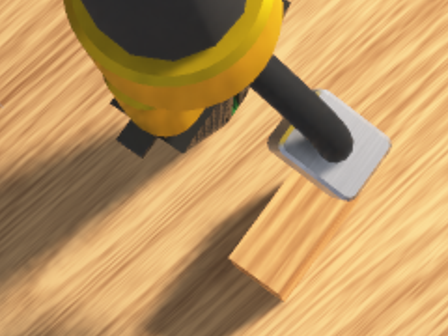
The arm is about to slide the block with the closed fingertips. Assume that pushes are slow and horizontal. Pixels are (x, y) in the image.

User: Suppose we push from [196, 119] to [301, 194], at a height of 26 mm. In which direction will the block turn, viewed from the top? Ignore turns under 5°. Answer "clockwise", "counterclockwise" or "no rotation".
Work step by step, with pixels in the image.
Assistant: In the image, it goes mostly right.
The center of mass is at [295, 228].
The push's line passes above the center of mass.
Pushing right, above the center of mass, turns it clockwise.
Answer: clockwise
